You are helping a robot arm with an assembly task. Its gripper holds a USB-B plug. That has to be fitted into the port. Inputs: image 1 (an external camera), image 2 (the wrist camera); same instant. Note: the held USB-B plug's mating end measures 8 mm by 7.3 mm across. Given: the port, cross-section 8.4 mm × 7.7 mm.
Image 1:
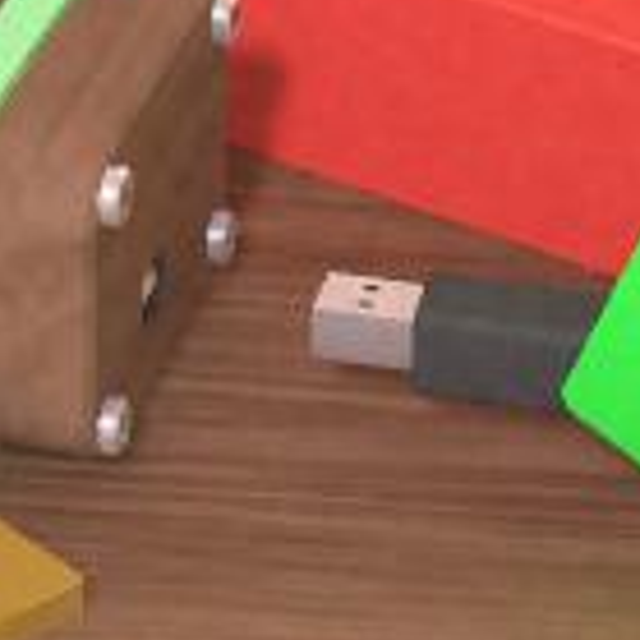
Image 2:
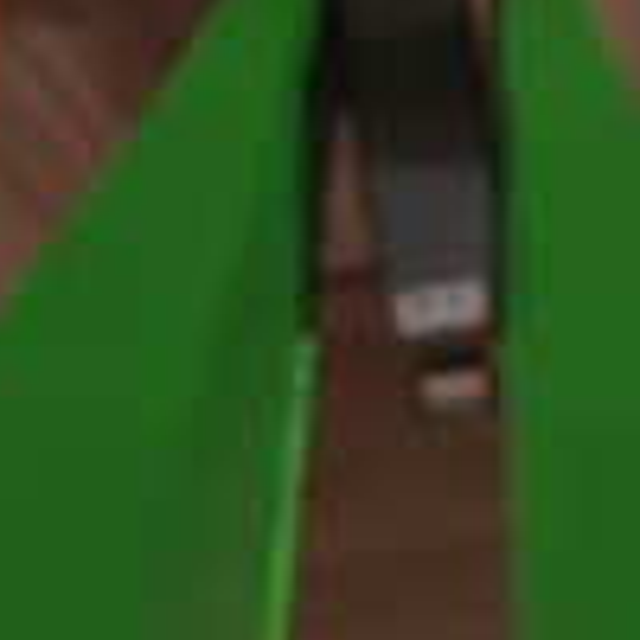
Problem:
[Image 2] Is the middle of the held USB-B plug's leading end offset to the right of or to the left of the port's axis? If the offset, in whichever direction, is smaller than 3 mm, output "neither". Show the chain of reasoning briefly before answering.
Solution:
Tip at [437, 291], port at [454, 382]
Gap along the axis ≈ 19.3 mm
Pushed straight in, it lands at [440, 377]
Its miss has a component of 14.4 px to the left
Scale that way ≈ 9.48 px/mm
Offset = 14.4 / 9.48 = 1.5 mm
Answer: neither
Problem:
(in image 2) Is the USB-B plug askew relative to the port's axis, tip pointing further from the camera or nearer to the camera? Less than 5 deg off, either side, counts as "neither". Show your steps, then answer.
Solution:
If it were straight, the USB-B plug would be seen about 26° from end-on
It's seen about 25° from end-on
Its tail end leans 26 - 25 = 1° nearer to the camera, so its tip points further from the camera
Answer: neither
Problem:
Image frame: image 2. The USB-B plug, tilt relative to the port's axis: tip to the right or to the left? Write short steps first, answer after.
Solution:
Tip at [437, 291]
30 mm back along its center line: [418, 132]
If it were straight, that would be at [432, 127]
The difference has a component of 14.0 px to the left
At about 11.75 px/mm, that's 14.0 / 11.75 = 1.2 mm
Its tail end leans asin(1.2 / 30) = 2° that way, so its tip points to the right
Answer: Right
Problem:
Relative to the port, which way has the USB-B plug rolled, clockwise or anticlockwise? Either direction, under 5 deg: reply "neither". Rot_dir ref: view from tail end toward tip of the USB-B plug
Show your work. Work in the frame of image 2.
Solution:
Across its tip, its midline runs from [396, 298] to [477, 284]
Matched to the port, that would run from [396, 298] to [477, 284]
So it's rolled about 0°
Answer: neither
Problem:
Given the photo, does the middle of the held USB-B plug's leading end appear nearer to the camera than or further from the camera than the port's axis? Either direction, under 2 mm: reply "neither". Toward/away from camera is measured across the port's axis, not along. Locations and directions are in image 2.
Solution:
neither
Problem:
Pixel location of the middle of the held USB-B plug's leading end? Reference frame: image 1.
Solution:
[318, 316]
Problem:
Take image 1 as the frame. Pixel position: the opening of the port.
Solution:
[153, 289]
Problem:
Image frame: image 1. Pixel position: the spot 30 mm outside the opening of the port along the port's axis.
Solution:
[405, 332]
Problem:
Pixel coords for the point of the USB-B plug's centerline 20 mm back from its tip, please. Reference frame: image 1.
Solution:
[489, 340]
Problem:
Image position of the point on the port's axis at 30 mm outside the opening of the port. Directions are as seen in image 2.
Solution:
[451, 243]
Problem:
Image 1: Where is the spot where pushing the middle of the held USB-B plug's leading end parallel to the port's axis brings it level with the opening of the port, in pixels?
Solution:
[157, 288]
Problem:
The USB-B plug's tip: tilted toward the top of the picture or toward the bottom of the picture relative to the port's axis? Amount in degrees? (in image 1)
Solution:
2 deg down
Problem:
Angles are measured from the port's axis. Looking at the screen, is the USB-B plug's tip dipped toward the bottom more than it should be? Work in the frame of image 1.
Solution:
Yes
